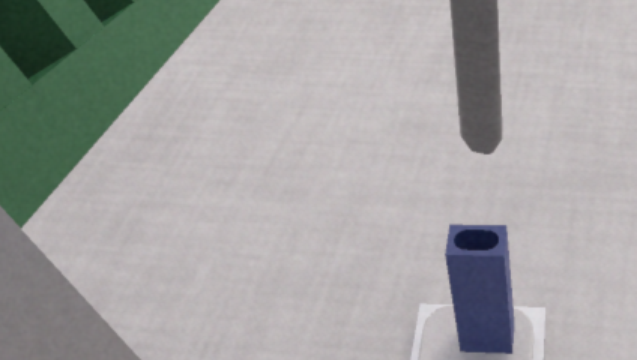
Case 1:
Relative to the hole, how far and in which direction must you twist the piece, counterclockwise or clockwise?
Twist it 14° counterclockwise.

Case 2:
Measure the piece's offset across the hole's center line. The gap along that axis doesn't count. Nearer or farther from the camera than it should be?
farther

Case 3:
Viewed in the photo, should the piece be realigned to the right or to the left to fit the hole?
Left

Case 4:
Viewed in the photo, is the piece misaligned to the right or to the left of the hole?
Right

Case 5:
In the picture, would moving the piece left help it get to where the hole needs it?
Yes

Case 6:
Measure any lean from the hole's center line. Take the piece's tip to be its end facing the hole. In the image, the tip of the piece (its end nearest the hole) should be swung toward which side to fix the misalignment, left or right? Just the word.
right

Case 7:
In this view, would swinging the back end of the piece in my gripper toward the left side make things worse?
No

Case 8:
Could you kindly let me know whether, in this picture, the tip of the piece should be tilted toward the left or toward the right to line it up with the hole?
The tip should be tilted toward the right.
